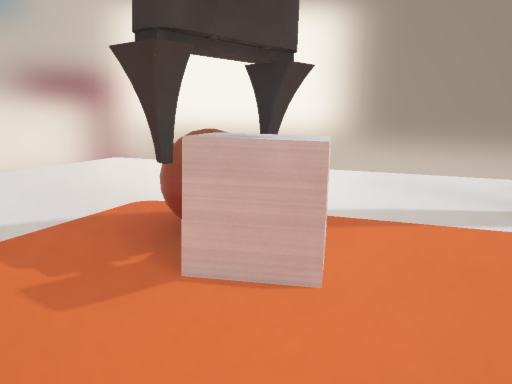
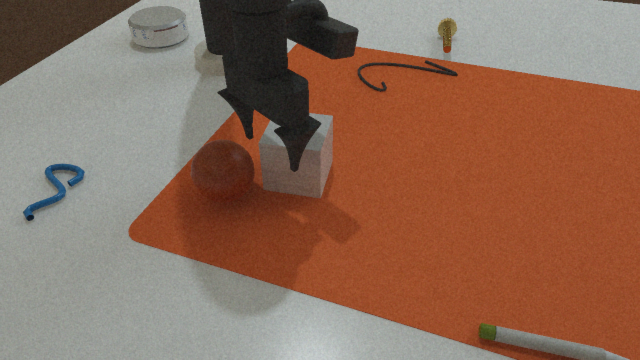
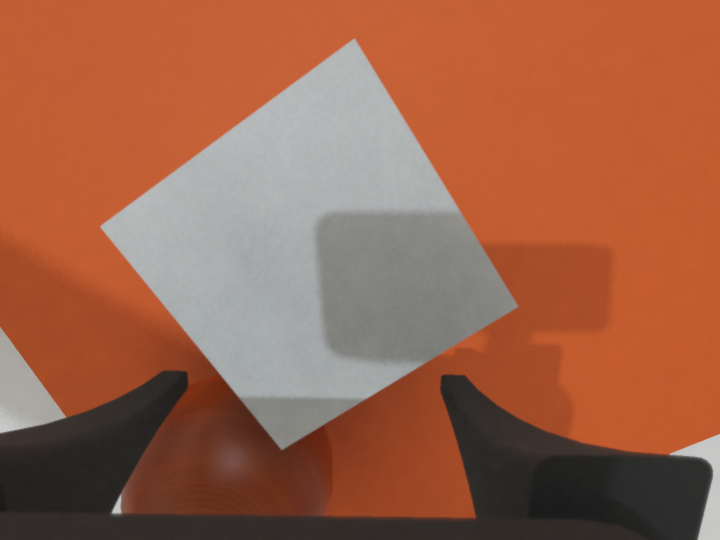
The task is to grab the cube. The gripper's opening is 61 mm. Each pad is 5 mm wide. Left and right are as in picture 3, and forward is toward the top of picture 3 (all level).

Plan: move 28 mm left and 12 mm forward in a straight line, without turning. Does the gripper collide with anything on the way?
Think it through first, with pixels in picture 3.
Path of the gripper's tip: [314, 381] to [195, 334]
Height above the table: 44 mm to 44 mm
After 13 mm, a finger hits the cube at [401, 374].
Answer: Yes.
